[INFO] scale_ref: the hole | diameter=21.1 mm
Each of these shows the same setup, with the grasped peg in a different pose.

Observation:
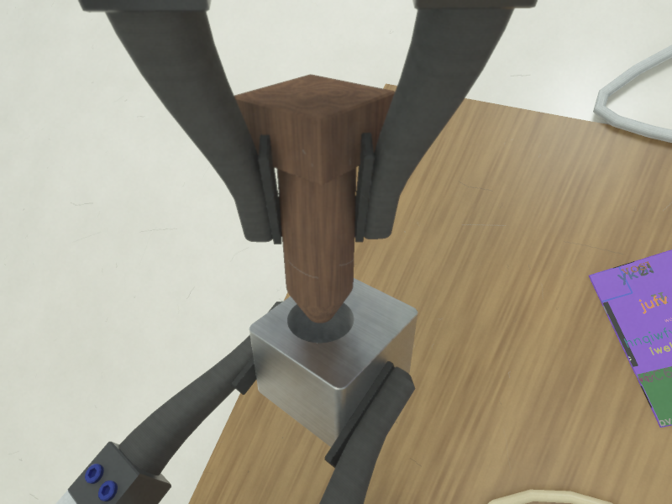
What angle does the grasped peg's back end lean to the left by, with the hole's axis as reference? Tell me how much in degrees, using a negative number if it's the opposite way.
0

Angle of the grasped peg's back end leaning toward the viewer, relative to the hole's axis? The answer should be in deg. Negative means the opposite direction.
0

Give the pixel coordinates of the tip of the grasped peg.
(320, 313)

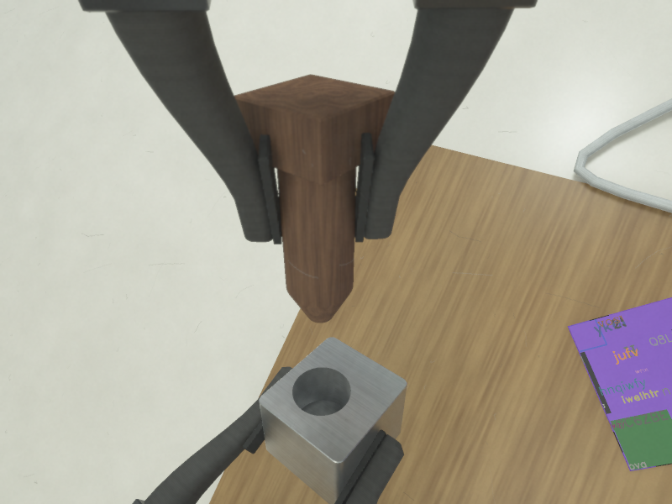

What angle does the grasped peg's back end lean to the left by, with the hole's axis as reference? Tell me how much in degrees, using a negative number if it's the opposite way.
0

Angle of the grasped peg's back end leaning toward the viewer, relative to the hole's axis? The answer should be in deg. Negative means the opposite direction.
0

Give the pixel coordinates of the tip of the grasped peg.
(320, 313)

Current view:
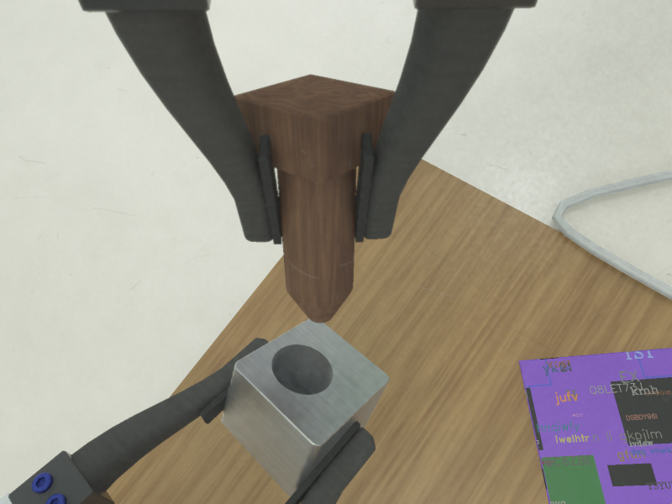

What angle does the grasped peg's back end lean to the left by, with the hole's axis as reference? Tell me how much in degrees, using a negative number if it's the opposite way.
16

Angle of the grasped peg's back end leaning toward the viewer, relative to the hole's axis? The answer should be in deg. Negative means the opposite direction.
5

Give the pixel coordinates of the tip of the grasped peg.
(320, 313)

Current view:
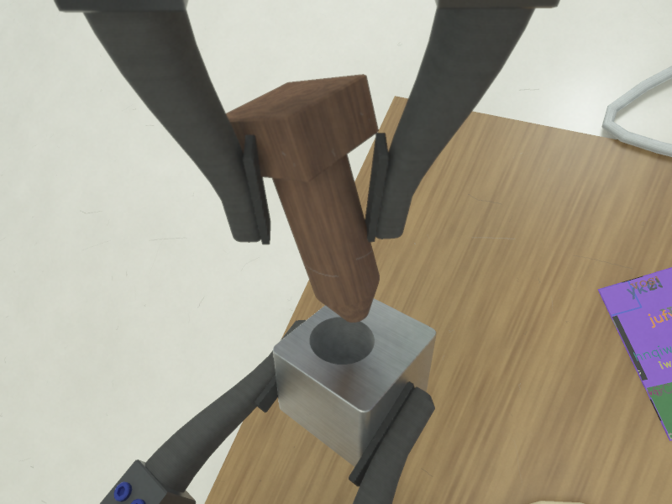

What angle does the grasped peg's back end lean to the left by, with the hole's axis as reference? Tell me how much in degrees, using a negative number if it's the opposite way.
15

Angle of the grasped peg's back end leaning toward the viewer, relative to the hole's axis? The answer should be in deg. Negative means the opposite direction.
-2

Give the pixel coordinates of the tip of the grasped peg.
(356, 313)

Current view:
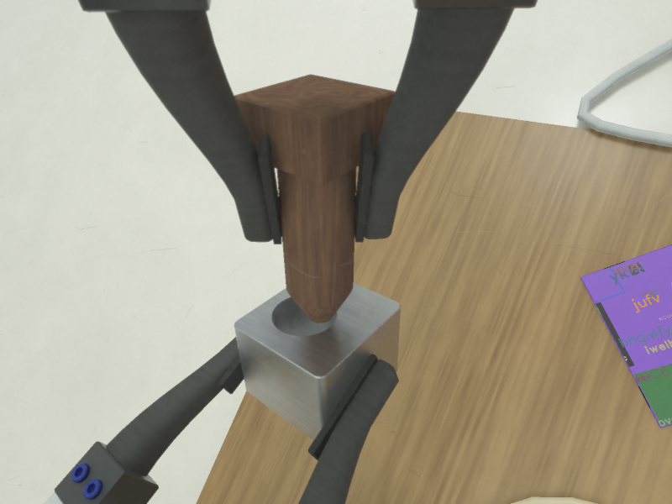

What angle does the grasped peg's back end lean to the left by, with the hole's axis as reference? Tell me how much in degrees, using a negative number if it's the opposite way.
-1

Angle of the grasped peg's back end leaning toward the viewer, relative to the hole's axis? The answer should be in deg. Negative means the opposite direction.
4

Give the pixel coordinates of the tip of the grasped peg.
(320, 313)

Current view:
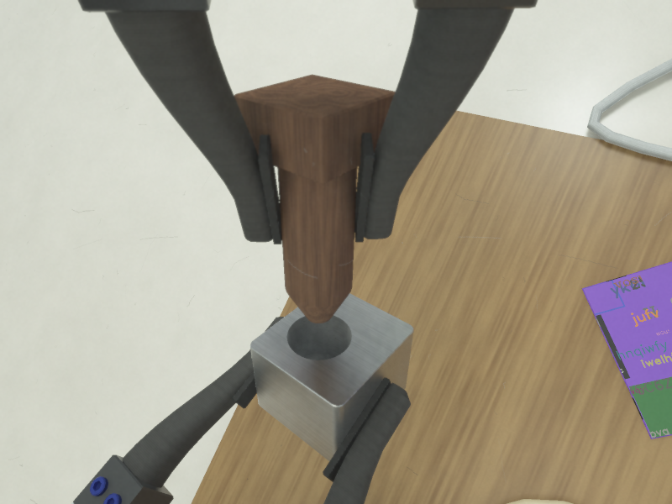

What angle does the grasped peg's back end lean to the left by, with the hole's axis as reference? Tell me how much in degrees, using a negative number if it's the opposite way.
0

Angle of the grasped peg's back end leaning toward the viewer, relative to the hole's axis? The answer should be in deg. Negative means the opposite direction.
0

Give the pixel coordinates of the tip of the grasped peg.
(319, 314)

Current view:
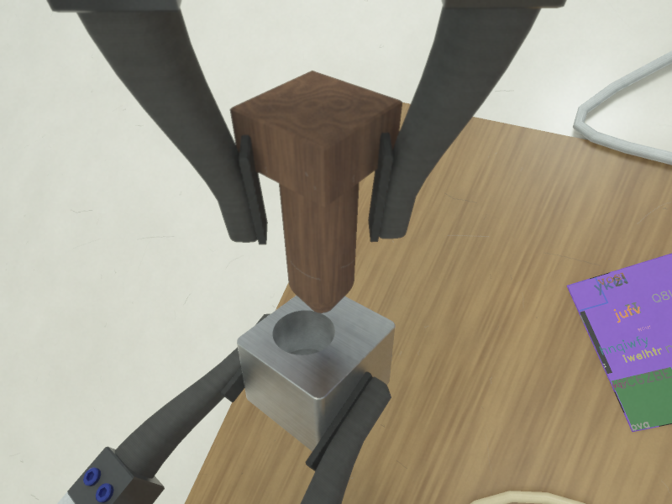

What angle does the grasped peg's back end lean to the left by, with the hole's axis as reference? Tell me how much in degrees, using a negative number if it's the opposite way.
0

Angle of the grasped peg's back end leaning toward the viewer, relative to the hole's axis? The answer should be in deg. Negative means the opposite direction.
9

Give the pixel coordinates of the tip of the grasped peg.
(322, 303)
